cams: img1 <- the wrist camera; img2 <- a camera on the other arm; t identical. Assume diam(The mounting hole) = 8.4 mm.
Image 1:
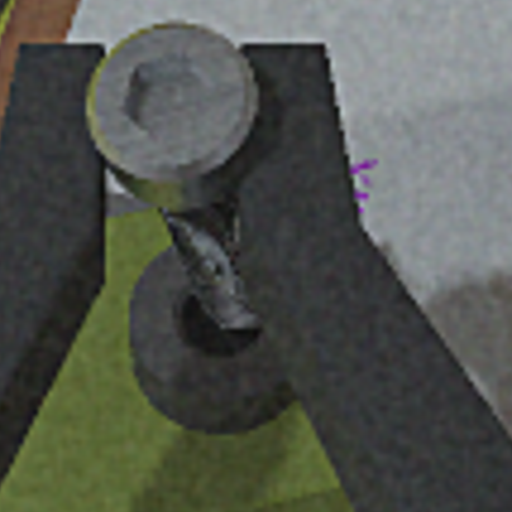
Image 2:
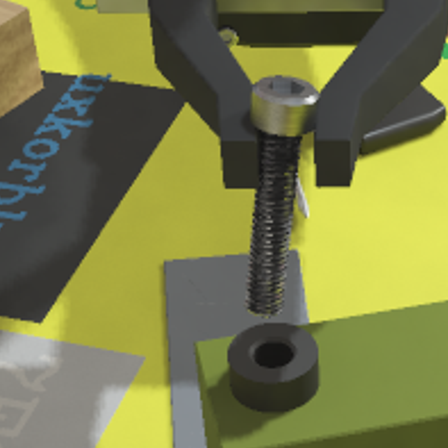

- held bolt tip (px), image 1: (239, 291)

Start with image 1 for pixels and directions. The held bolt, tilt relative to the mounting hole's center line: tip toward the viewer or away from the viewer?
away

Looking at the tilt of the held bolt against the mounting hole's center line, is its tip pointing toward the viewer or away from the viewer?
away
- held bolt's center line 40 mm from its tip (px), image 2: (283, 119)
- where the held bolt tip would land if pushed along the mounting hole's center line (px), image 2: (265, 344)
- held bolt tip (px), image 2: (263, 307)
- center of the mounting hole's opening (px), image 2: (272, 352)
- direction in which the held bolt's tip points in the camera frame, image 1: [0.14, 0.36, 0.92]
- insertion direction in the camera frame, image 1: [0.00, 0.51, 0.86]
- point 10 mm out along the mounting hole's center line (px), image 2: (270, 314)

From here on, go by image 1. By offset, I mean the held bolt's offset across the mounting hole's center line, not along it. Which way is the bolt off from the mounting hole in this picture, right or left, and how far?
Right, 1.7 mm

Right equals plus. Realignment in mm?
-1.7 mm
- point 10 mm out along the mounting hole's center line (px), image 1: (223, 268)

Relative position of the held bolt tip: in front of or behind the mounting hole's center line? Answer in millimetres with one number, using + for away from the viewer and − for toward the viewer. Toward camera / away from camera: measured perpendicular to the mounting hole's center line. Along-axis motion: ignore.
-2.3

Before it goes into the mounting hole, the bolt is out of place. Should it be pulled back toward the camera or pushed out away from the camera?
Pushed out
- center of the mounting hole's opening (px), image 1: (221, 314)
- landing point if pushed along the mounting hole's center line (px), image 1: (237, 336)

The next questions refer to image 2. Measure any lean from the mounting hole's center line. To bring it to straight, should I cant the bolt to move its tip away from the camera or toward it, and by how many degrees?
Tip away from the camera, 9°

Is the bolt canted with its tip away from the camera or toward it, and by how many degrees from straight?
Tip toward the camera, 9°
